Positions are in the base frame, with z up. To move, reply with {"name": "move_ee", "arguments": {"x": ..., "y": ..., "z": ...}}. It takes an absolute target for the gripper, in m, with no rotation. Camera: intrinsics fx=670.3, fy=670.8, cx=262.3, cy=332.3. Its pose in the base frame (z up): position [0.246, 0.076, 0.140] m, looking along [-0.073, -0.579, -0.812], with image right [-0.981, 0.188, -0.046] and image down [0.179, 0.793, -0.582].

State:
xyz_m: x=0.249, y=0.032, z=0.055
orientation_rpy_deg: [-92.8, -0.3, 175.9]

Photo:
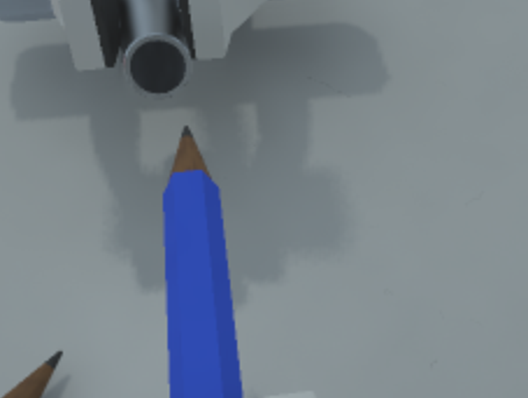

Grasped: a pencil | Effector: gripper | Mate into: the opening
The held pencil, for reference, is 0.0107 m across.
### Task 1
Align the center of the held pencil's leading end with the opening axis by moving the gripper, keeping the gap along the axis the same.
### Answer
{"name": "move_ee", "arguments": {"x": 0.253, "y": 0.032, "z": 0.055}}
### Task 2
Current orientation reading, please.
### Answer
[-92.8, -0.3, 175.9]
